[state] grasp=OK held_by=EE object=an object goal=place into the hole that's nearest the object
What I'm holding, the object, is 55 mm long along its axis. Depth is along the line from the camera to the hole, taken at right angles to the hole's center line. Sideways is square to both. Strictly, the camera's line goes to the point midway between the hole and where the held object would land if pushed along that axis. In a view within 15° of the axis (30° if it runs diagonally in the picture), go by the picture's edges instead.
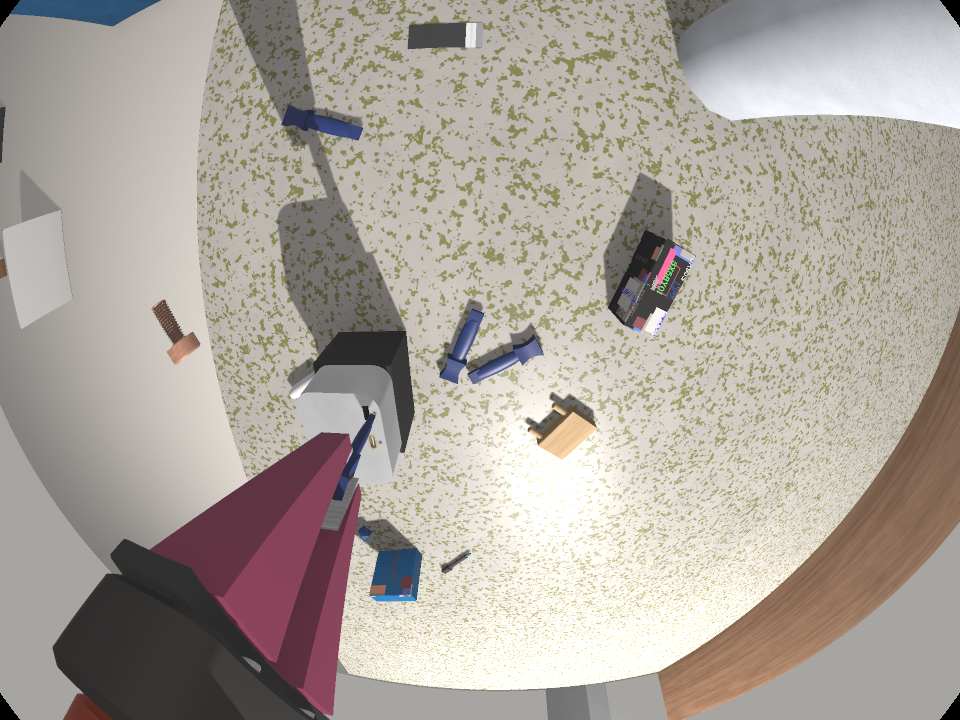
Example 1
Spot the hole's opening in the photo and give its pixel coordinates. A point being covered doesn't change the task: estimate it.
(366, 413)

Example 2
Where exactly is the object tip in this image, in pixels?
(370, 420)

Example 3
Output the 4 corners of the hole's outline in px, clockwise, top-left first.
(361, 405), (368, 406), (370, 420), (364, 420)

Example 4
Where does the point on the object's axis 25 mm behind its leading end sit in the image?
(356, 446)

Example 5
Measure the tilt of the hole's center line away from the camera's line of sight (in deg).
40

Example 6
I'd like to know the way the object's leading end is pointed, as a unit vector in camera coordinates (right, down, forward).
[0.00, -0.33, 0.94]

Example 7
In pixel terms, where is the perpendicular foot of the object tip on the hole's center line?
(363, 419)

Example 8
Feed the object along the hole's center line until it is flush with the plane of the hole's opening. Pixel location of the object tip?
(373, 414)

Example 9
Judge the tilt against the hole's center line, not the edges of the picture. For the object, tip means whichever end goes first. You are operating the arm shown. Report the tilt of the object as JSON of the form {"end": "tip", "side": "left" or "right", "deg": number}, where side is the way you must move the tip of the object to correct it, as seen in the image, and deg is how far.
{"end": "tip", "side": "left", "deg": 4}

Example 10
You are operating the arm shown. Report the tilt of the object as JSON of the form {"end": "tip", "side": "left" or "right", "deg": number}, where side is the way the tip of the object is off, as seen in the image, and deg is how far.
{"end": "tip", "side": "right", "deg": 4}

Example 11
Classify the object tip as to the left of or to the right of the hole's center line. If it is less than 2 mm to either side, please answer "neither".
right

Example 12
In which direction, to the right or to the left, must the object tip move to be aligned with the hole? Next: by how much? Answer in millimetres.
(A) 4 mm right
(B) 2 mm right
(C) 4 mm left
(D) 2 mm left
C

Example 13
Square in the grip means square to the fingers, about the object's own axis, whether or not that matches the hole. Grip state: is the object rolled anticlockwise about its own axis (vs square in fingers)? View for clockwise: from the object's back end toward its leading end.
no

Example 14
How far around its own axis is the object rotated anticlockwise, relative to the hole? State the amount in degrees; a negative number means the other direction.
-25

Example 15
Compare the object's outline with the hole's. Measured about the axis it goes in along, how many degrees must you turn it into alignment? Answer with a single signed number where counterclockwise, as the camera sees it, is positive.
+25 degrees

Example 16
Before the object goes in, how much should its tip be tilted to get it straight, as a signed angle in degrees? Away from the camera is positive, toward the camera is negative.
-8°

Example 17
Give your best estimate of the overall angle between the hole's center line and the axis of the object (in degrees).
8
